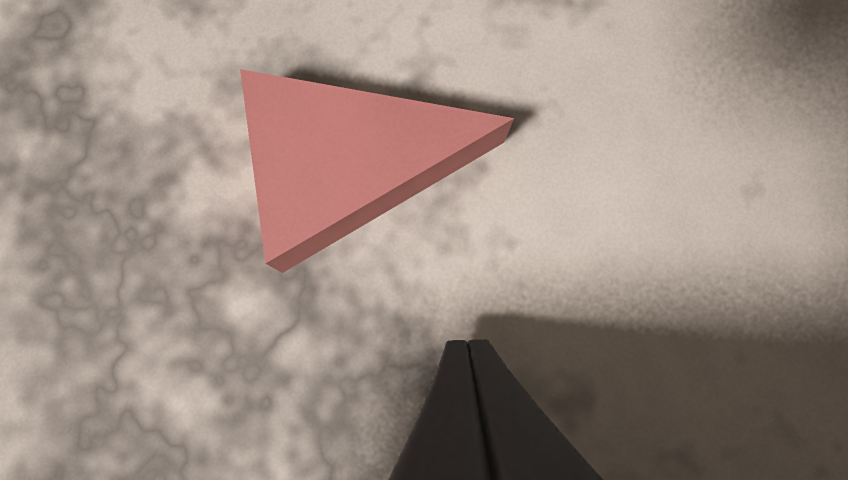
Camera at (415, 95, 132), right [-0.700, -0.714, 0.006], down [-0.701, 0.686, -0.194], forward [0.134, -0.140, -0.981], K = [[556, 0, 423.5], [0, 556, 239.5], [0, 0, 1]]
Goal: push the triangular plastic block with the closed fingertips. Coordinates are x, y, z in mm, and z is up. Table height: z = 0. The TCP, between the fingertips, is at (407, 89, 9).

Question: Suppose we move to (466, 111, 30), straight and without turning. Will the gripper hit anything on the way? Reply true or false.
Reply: false
